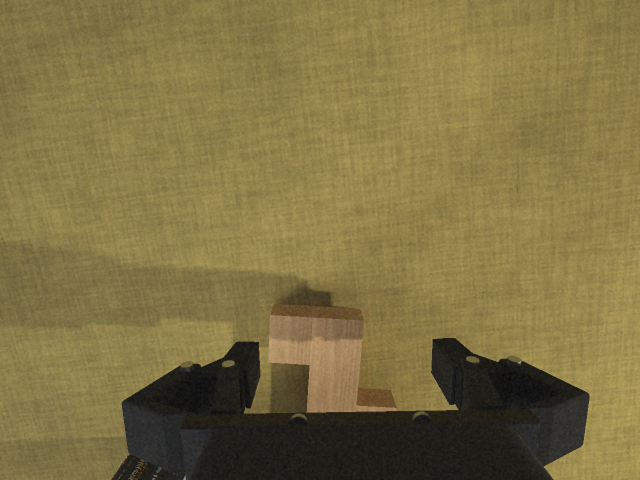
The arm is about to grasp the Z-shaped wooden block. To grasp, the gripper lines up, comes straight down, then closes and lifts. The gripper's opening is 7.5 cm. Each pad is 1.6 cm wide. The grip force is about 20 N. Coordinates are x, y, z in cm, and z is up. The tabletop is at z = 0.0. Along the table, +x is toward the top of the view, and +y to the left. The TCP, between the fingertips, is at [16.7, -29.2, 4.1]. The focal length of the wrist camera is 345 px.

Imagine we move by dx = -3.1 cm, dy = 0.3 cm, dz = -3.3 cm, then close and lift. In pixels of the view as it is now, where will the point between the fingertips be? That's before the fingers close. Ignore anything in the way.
[335, 377]

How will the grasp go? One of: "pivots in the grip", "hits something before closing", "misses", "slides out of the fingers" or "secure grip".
secure grip
